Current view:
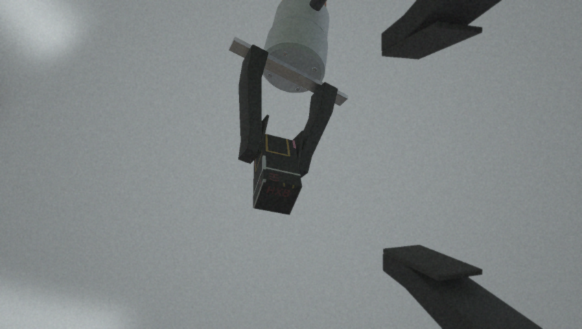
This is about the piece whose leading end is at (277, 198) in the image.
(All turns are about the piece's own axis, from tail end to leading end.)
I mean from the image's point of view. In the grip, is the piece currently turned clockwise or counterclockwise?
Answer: counterclockwise
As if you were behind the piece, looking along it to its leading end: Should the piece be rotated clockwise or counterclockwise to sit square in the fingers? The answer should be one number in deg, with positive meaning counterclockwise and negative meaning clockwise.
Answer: 11
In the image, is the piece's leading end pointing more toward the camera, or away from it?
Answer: toward
